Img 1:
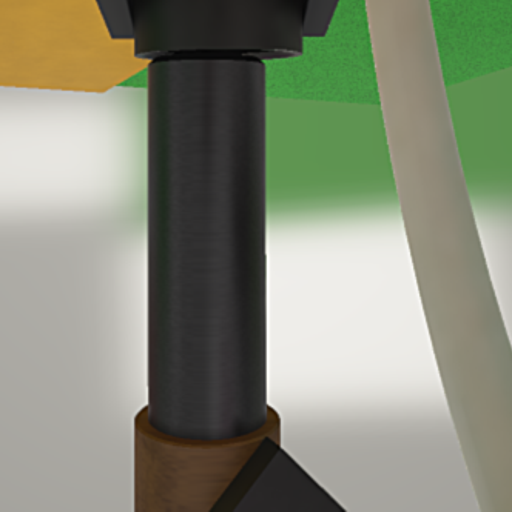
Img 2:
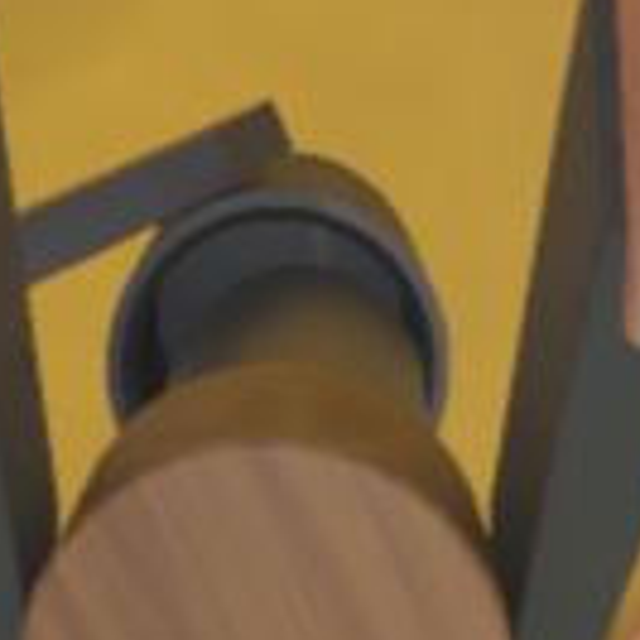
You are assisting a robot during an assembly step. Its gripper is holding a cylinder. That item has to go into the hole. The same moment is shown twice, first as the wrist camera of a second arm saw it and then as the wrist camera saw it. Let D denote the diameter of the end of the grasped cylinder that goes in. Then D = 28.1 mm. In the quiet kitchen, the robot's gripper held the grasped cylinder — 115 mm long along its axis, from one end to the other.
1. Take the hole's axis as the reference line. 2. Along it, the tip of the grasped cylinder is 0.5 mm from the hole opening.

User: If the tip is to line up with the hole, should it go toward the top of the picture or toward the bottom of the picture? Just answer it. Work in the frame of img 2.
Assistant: Up

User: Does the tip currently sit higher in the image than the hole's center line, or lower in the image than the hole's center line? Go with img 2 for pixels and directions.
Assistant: Lower

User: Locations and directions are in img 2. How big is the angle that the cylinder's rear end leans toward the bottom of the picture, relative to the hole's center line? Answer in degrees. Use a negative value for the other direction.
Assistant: +1

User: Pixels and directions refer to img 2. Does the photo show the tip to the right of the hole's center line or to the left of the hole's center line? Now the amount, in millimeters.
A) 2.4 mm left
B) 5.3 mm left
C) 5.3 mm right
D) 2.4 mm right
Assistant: D

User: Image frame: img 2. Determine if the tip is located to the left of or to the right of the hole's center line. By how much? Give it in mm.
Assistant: Right, 2.4 mm

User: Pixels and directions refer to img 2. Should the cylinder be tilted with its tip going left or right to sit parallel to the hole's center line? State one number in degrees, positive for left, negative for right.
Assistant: +1
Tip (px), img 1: (206,58)
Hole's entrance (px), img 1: (218,55)
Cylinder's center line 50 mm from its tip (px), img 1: (206,269)
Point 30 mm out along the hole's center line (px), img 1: (219,182)
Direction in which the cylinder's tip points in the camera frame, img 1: [0.00, -1.00, 0.01]
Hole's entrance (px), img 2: (277,371)
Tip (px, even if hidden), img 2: (298,389)
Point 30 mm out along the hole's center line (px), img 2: (275,416)
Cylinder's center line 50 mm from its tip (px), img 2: (287,485)
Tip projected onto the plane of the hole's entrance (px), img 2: (298,389)
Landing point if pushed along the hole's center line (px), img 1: (206,56)

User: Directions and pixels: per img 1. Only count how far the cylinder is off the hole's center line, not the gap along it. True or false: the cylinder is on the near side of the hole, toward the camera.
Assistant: False

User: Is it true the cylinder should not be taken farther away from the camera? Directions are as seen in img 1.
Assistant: Yes
